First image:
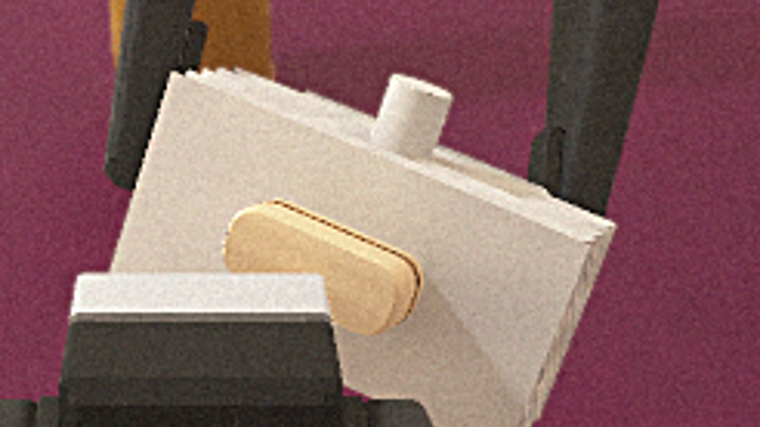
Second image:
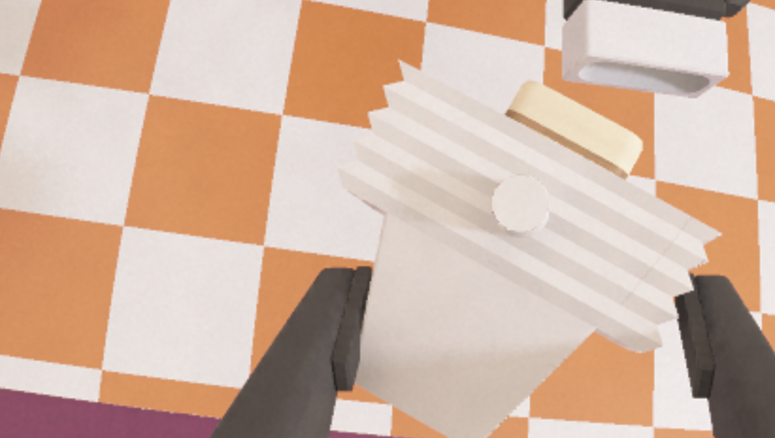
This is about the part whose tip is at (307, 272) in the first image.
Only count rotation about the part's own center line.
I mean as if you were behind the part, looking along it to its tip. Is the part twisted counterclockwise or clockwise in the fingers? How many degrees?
Counterclockwise, 2°
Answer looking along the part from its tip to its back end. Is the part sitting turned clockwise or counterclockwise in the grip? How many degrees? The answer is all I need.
Clockwise, 2°
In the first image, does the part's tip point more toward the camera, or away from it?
Toward
